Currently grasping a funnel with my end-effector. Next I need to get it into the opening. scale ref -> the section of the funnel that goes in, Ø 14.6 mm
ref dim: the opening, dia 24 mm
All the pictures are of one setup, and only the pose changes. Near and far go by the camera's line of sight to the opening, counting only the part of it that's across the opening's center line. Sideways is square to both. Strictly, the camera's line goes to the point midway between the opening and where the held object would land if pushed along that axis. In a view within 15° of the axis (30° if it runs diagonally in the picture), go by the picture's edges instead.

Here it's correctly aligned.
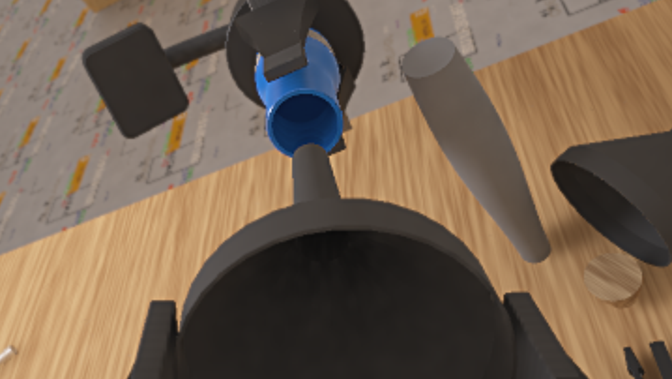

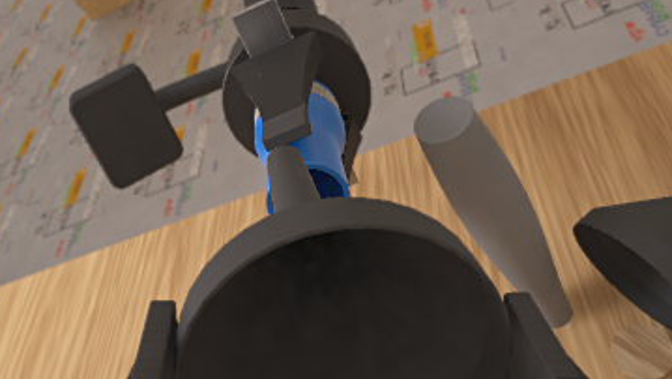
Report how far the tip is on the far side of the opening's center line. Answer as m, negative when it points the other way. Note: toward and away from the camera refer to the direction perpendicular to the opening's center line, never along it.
-0.0151

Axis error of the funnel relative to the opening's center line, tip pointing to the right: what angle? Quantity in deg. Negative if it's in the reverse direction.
-5

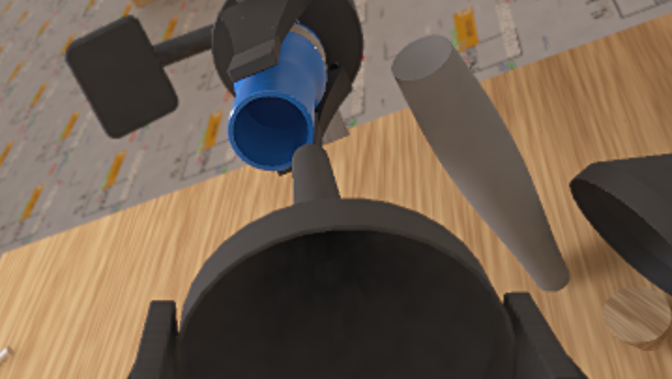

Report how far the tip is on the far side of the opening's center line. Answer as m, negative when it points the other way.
0.0076

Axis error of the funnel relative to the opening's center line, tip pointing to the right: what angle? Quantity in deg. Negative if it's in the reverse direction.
-4

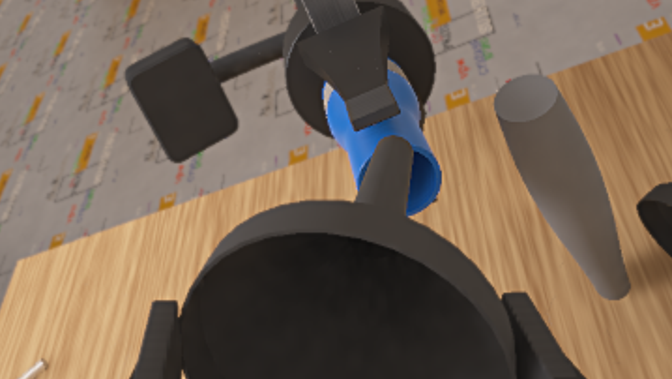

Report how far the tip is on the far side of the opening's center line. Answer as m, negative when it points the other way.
-0.0137

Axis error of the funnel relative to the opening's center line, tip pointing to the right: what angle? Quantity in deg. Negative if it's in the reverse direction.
15
